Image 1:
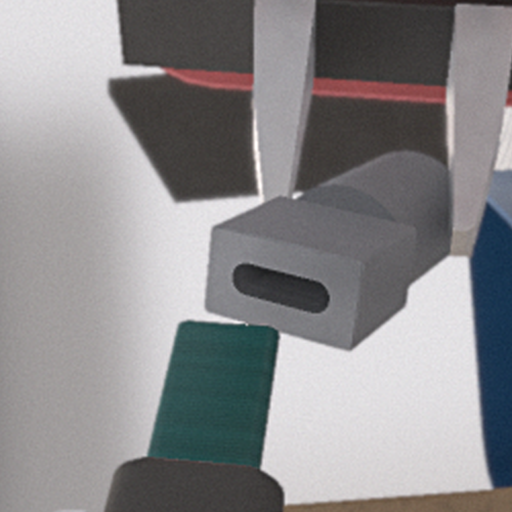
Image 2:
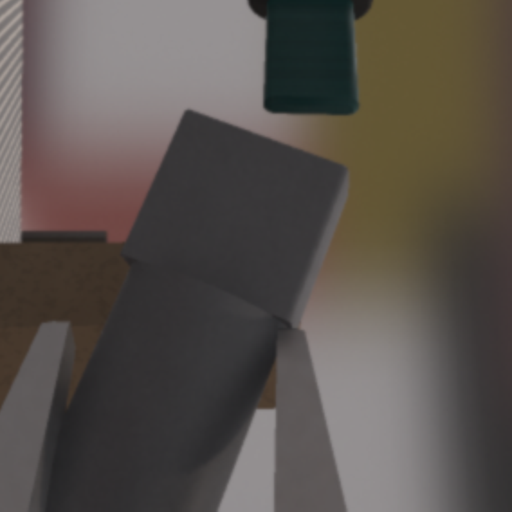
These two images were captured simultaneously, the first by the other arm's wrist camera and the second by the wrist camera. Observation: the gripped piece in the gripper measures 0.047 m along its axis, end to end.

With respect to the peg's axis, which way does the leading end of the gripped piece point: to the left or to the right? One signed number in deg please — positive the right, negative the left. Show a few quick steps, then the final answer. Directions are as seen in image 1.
Leading end at (280, 288)
30 mm back along its center line: (369, 233)
If it were straight, that would be at (302, 140)
The difference has a component of 82.6 px to the right
At about 6.89 px/mm, that's 82.6 / 6.89 = 12.0 mm
Its tail end leans asin(12.0 / 30) = 24° that way, so its leading end points to the left
So: -24

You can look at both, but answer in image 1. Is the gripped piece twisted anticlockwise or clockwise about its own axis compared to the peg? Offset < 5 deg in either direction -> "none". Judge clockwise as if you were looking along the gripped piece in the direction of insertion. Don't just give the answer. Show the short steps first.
Across its leading end, its midline runs from (275, 332) to (284, 242)
Matched to the peg, that would run from (274, 332) to (286, 242)
So it's rolled about 1° clockwise
So: none

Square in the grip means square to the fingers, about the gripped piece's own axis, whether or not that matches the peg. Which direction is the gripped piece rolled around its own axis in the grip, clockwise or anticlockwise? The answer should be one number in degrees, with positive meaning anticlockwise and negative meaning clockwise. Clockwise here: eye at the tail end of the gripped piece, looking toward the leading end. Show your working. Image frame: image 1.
Across its leading end, its midline runs from (275, 332) to (284, 242)
Square in the fingers, that would run from (277, 333) to (282, 242)
So it's rolled about 3° anticlockwise
So: +3

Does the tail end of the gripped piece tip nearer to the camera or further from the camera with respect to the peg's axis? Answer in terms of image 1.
further

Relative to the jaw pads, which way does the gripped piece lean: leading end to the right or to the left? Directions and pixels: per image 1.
left

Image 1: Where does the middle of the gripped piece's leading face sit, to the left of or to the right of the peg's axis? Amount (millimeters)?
5.3 mm right

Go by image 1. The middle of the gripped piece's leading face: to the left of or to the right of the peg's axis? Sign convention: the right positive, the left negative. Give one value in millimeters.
+5.3

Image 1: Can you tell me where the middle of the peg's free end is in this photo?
(229, 327)

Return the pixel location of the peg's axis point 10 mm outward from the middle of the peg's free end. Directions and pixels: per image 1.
(240, 269)

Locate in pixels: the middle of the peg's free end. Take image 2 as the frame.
(311, 109)

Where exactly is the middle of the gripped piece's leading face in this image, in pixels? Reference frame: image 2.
(268, 151)

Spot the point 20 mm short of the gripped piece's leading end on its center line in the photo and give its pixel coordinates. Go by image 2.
(205, 304)

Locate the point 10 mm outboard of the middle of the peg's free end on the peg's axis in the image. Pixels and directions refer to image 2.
(311, 167)

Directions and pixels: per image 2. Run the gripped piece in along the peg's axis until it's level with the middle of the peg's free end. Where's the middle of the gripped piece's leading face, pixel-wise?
(270, 109)

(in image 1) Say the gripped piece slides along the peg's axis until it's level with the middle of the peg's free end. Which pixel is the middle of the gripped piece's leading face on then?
(273, 331)

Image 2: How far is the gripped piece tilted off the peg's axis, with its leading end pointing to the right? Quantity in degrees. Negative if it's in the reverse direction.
+21

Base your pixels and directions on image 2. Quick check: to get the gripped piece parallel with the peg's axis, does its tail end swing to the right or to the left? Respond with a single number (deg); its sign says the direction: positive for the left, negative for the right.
-21

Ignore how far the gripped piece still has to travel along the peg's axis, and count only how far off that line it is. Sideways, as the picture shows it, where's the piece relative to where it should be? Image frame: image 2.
Too far left

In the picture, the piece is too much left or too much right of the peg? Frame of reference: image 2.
Too much left
